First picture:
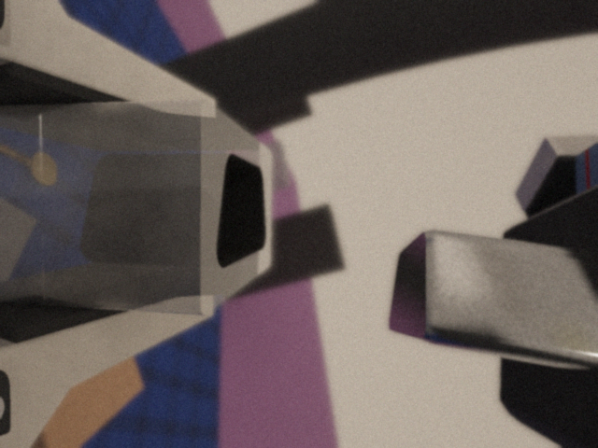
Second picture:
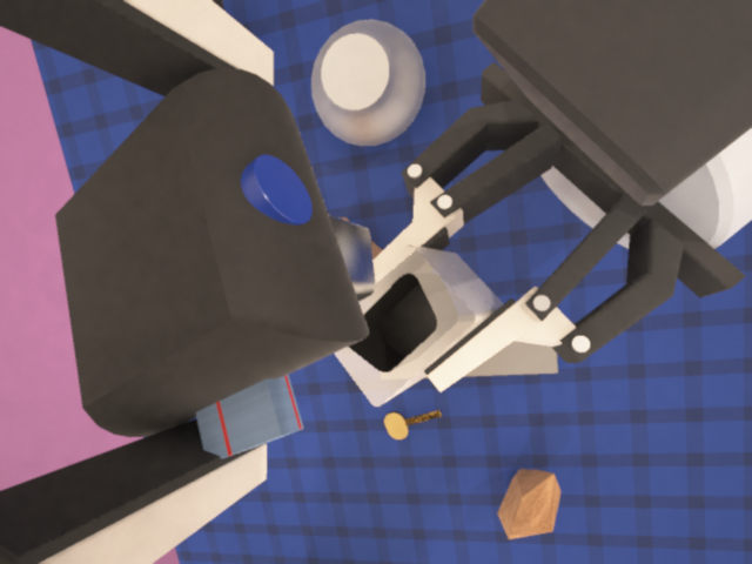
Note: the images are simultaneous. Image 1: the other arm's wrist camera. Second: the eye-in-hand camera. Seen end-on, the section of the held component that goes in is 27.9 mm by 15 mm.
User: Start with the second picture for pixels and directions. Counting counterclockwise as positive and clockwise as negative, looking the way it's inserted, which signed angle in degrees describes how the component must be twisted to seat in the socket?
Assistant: 18°
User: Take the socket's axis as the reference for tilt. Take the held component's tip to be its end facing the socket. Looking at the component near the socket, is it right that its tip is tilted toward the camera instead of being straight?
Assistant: Yes
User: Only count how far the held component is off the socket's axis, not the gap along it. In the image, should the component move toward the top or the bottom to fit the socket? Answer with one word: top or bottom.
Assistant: bottom
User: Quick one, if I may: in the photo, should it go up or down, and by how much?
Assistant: Down, 13.9 mm
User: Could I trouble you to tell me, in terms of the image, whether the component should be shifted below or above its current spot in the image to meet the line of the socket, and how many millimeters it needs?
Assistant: Below, 13.9 mm
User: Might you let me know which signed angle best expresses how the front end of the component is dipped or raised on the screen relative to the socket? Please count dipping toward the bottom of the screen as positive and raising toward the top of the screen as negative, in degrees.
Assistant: +6°
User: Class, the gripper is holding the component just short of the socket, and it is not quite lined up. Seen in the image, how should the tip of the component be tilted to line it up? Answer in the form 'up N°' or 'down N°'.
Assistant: up 6°
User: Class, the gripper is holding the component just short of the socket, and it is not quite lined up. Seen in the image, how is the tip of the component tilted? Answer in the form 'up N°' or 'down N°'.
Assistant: down 6°
